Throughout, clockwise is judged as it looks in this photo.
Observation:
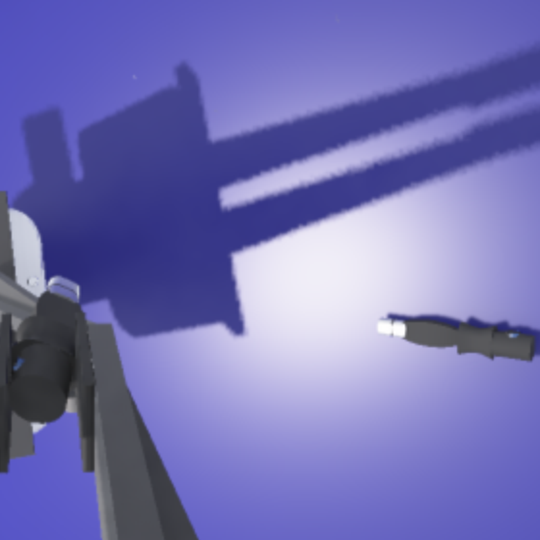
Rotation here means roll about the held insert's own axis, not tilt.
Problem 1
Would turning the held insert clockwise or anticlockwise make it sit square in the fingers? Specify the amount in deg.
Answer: 23 degrees anticlockwise
